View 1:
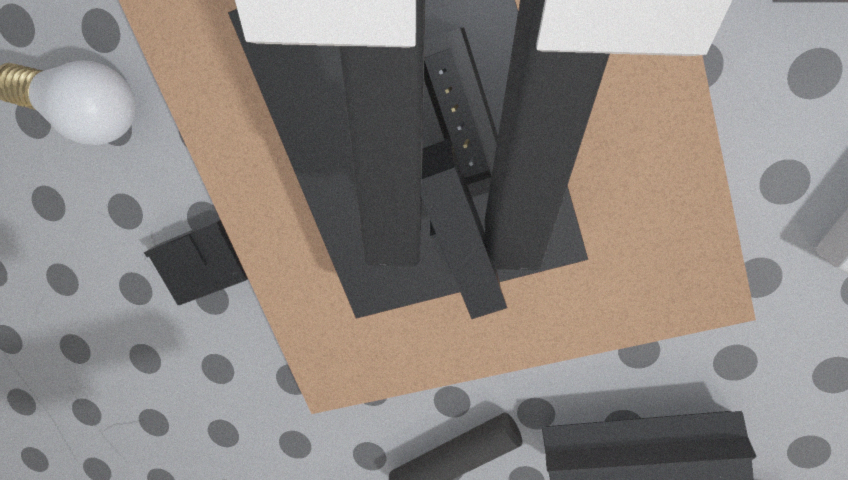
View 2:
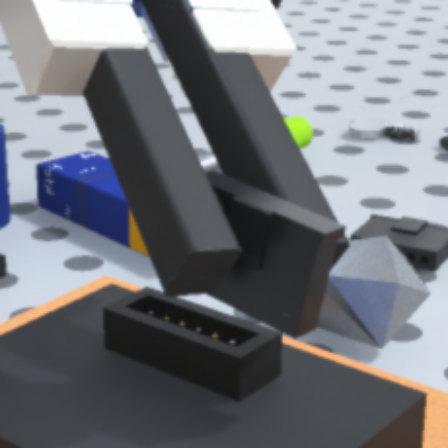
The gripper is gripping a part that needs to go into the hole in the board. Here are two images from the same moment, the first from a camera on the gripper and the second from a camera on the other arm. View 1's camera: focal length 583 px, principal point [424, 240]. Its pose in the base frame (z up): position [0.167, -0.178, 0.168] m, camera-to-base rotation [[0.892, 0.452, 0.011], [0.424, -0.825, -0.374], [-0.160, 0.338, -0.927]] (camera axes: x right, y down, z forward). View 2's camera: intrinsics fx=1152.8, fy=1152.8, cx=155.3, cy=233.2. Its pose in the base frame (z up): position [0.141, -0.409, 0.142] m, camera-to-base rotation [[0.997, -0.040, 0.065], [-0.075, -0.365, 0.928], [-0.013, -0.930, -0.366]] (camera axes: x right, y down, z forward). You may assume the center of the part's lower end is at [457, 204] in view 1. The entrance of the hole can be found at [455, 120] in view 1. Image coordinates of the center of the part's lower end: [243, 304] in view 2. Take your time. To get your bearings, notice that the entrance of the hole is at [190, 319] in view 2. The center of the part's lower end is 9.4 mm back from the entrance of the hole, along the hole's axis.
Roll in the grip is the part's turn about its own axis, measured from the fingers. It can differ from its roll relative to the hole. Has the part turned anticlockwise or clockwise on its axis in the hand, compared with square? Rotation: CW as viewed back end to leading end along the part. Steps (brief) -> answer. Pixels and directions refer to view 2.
Across its leading end, its midline runs from [185, 275] to [305, 335]
Square in the fingers, that would run from [206, 272] to [284, 340]
So it's rolled about 22° anticlockwise
Final answer: Anticlockwise
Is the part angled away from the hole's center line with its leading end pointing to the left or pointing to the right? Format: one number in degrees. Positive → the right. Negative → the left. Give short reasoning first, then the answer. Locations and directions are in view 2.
Leading end at [243, 304]
20 mm back along its center line: [265, 205]
If it were straight, that would be at [244, 204]
The difference has a component of 20.6 px to the right
At about 5.55 px/mm, that's 20.6 / 5.55 = 3.7 mm
Its back end leans asin(3.7 / 20) = 11° that way, so its leading end points to the left
Final answer: -11
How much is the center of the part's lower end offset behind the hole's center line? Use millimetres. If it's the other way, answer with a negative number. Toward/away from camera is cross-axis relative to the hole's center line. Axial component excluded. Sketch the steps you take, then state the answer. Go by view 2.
Leading end at [243, 304], hole at [190, 319]
Gap along the axis ≈ 9.4 mm
Pushed straight in, it lands at [242, 349]
Its miss has a component of 29.0 px toward the viewer
Scale that way ≈ 2.29 px/mm
Offset = 29.0 / 2.29 = 12.7 mm
Final answer: -12.7
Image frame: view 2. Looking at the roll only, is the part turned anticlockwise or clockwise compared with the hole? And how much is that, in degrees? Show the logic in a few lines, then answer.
Across its leading end, its midline runs from [185, 275] to [305, 335]
Matched to the hole, that would run from [185, 275] to [304, 335]
So it's rolled about 1° anticlockwise
Final answer: Anticlockwise, 1°
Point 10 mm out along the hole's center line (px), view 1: [450, 127]
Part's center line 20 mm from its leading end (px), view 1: [463, 245]
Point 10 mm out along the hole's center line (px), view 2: [190, 274]
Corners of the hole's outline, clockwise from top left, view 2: [124, 306], [148, 294], [260, 333], [236, 347]
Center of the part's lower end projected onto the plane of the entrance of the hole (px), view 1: [462, 192]
